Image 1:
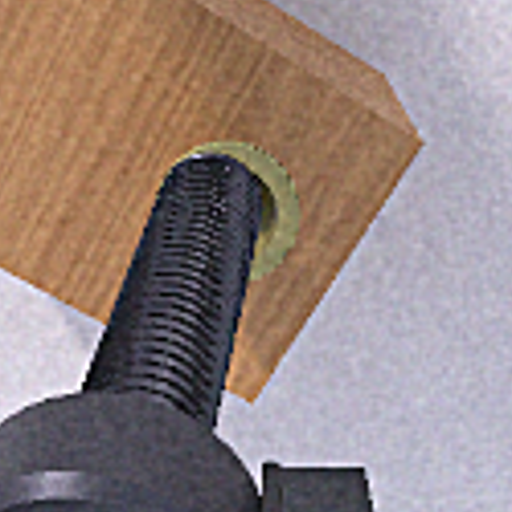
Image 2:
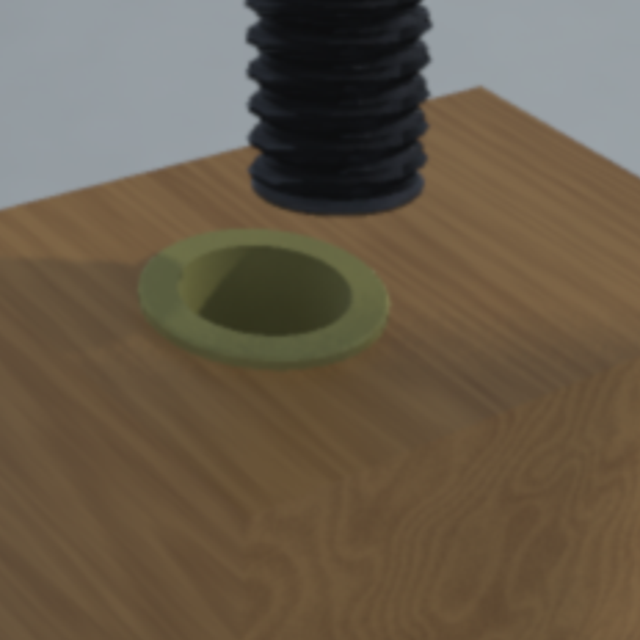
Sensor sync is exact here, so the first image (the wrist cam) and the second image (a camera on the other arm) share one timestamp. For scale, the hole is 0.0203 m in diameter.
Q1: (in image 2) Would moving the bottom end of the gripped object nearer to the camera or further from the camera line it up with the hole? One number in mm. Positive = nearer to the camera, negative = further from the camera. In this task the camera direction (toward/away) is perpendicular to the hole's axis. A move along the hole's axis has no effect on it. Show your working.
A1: Image 2: tip at (337, 189), hole at (265, 288)
Image 1: tip at (212, 200), hole at (227, 216)
Let g be the gap along the axis, d the offset away from image 2's camera, and s the offset to the right in image 2
s ≈ 7.2 mm
In image 2 it looks 11.2 mm out along the axis: 0.87 g + 0.5 d - 0.01 s = 11.2
In image 1 it looks -2.8 mm across the axis (right is positive): -0.94 d - 0.34 s = -2.8
Solving: g = 12.7 mm, d = 0.4 mm
Answer: 0.4

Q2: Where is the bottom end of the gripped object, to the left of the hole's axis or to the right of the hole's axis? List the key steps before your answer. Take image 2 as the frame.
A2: Tip at (337, 189), hole at (265, 288)
Gap along the axis ≈ 12.8 mm
Pushed straight in, it lands at (327, 293)
Its miss has a component of 62.4 px to the right
Scale that way ≈ 8.62 px/mm
Offset = 62.4 / 8.62 = 7.2 mm
Answer: Right

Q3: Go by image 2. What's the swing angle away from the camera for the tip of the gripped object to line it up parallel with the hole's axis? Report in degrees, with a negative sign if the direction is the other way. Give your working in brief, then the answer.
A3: Tip at (337, 189)
10 mm back along its center line: (338, 95)
If it were straight, that would be at (346, 100)
The difference has a component of 5.7 px further from the camera
At about 3.98 px/mm, that's 5.7 / 3.98 = 1.4 mm
Its back end leans asin(1.4 / 10) = 8° that way, so its tip points nearer to the camera
Answer: 8
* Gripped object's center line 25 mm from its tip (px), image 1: (194, 256)
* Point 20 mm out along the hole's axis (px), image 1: (226, 246)
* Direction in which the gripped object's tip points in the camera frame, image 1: [0.11, -0.59, 0.80]
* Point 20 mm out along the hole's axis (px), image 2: (275, 120)
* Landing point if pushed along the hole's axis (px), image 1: (212, 182)
